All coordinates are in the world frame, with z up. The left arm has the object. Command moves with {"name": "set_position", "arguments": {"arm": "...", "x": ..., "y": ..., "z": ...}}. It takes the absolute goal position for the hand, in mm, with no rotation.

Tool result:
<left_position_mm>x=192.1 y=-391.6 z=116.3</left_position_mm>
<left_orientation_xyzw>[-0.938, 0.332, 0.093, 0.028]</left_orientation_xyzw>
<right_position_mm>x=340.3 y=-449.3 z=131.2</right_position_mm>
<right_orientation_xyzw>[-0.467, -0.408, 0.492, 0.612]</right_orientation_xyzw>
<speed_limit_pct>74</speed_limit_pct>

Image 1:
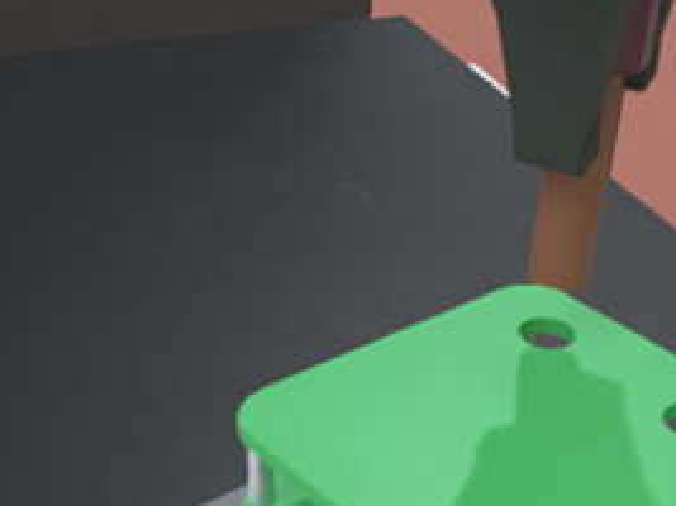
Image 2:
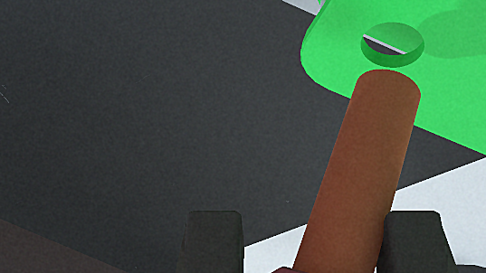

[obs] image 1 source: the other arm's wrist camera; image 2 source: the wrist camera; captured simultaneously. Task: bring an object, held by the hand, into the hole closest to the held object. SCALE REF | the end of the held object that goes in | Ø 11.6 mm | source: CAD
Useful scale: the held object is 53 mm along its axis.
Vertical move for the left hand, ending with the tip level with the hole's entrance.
{"name": "set_position", "arguments": {"arm": "left", "x": 192.1, "y": -391.6, "z": 104.3}}

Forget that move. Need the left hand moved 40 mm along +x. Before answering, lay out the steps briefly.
Now at x=192.1 y=-391.6 z=116.3
Move by x=40.0 y=0.0 z=0.0
x: 192.1 + 40.0 = 232.1
y: -391.6 + 0.0 = -391.6
z: 116.3 + 0.0 = 116.3
Final answer: {"name": "set_position", "arguments": {"arm": "left", "x": 232.1, "y": -391.6, "z": 116.3}}
